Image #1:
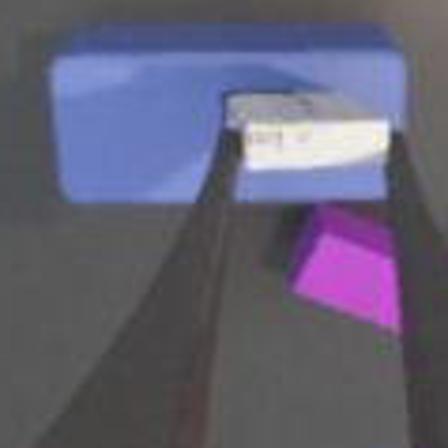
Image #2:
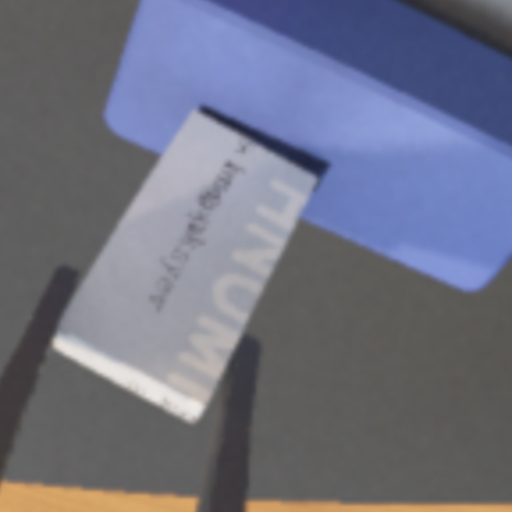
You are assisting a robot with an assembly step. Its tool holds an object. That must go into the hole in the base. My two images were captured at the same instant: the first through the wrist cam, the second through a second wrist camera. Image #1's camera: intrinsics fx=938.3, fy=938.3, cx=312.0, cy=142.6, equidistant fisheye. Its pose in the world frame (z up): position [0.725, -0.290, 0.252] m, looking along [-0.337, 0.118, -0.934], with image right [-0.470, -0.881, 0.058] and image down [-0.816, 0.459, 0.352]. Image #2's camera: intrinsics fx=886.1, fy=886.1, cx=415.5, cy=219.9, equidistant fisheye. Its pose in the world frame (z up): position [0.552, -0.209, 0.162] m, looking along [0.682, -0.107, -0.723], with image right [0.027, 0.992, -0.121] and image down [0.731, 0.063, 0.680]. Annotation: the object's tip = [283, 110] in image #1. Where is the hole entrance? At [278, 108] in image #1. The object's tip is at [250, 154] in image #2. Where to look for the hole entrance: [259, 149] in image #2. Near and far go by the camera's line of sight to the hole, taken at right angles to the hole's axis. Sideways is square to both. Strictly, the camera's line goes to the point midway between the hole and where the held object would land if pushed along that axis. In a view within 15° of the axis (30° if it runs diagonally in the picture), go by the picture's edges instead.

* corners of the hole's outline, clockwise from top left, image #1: [220, 91], [335, 90], [334, 125], [221, 126]
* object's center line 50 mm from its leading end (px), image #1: [316, 142]
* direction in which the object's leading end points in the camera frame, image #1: [-0.16, -0.16, 0.97]
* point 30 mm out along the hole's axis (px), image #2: [216, 257]
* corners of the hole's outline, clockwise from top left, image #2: [201, 103], [332, 163], [314, 193], [188, 135]
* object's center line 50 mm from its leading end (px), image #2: [132, 366]
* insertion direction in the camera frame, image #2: [0.12, -0.68, 0.72]
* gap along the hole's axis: 2 mm
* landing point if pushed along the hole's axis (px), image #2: [253, 147]
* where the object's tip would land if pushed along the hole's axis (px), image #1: [282, 107]

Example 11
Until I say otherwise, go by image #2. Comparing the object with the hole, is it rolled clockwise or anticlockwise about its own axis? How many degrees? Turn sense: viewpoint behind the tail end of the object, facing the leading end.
0°

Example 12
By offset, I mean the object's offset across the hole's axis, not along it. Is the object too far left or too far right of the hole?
left

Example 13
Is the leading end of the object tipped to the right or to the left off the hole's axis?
right

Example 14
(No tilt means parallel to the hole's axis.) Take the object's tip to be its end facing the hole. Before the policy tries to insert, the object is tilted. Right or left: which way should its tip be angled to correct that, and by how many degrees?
Left, 6 degrees

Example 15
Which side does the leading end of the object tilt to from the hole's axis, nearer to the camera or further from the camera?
nearer

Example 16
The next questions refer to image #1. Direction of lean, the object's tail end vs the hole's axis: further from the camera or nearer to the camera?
nearer

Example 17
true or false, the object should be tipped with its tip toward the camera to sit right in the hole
true
